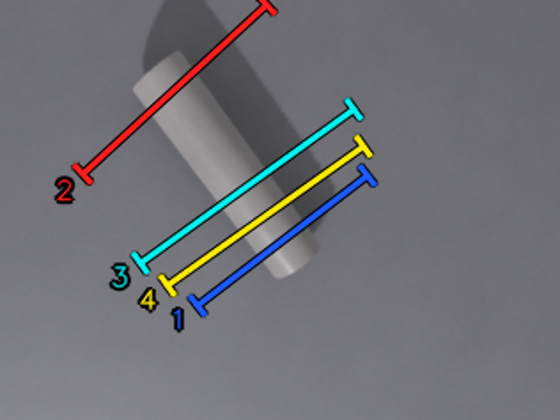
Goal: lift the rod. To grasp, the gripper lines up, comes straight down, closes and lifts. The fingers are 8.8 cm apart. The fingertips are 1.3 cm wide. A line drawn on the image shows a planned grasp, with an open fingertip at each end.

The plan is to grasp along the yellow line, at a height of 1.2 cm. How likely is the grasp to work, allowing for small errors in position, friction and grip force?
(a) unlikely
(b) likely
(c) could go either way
b
